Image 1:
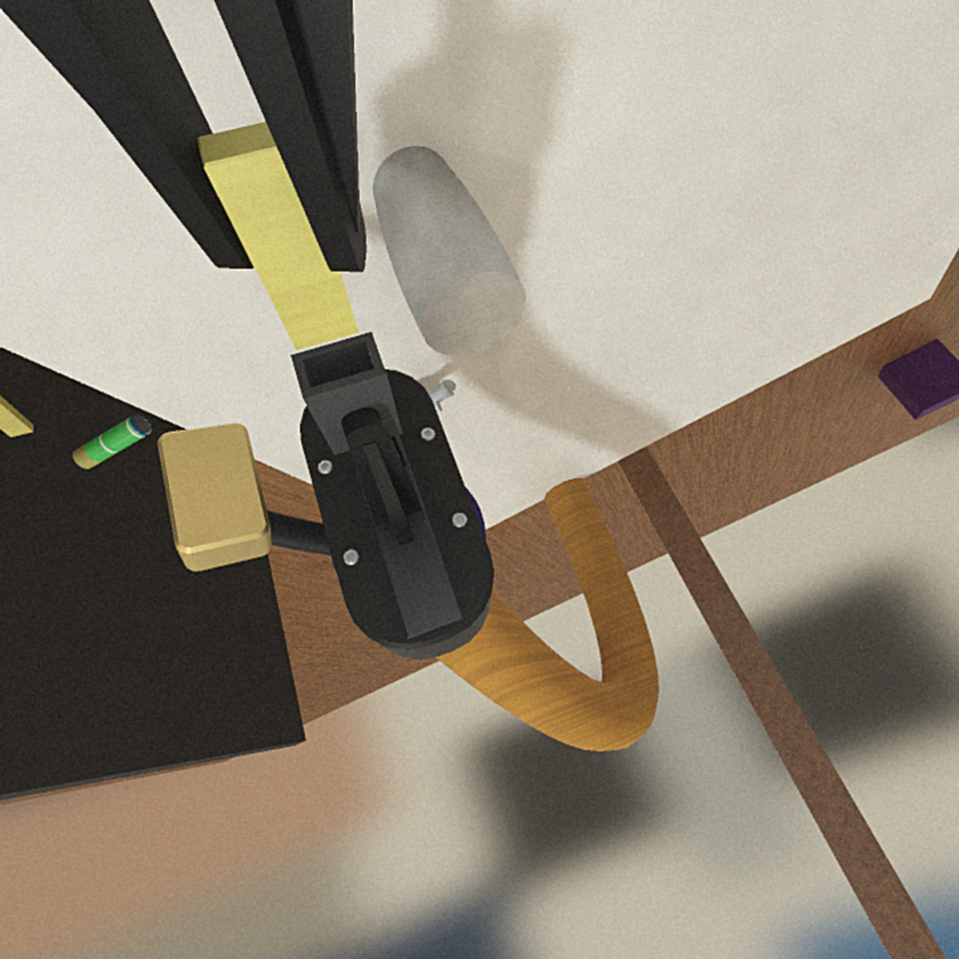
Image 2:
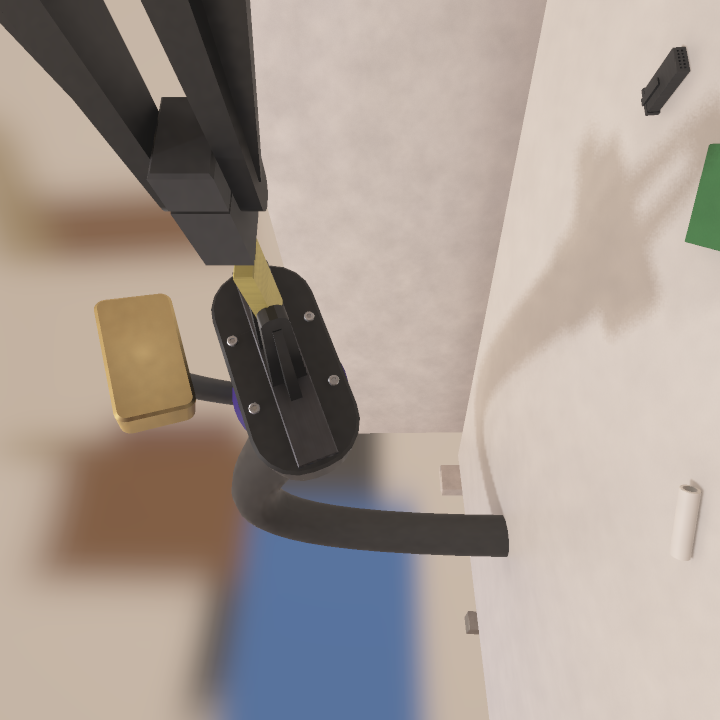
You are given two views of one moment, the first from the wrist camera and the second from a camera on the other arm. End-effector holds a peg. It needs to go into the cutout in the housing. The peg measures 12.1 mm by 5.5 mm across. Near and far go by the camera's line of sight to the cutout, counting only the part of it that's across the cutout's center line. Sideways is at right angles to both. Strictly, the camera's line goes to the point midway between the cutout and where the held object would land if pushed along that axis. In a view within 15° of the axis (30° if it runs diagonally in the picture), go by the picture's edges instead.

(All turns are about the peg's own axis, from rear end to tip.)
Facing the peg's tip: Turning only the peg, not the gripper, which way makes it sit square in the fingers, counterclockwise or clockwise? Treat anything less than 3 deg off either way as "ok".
counterclockwise

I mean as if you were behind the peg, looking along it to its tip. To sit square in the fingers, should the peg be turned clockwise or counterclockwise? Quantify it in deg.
21 deg clockwise

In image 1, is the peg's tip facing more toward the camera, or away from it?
away

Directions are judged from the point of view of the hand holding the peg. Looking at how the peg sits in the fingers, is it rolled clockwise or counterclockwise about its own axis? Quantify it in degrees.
21 deg counterclockwise
